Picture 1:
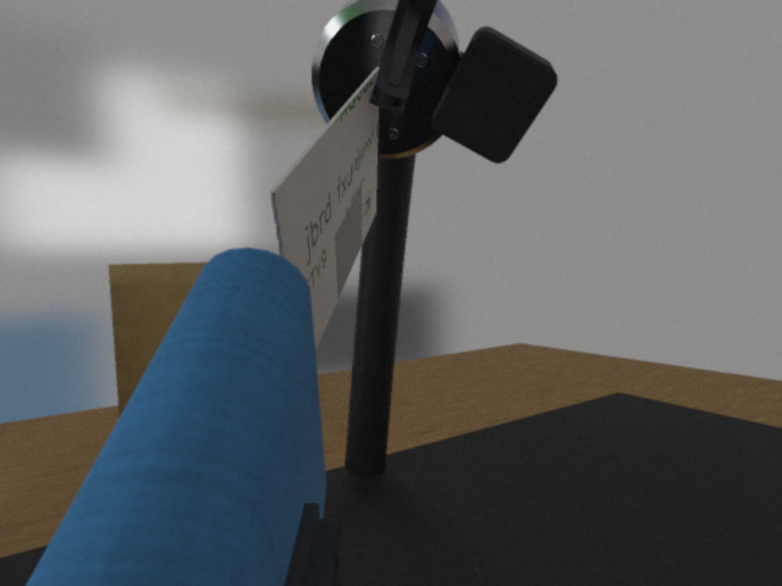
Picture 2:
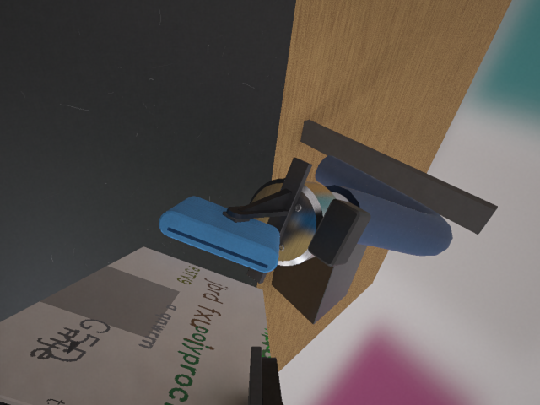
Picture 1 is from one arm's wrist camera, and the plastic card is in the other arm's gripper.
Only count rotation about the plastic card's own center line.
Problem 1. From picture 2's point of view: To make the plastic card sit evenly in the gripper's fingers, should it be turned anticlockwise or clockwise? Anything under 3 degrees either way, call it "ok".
anticlockwise

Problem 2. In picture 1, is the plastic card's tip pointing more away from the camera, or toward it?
toward

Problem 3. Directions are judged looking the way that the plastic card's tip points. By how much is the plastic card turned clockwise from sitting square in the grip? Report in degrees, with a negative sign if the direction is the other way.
18.1
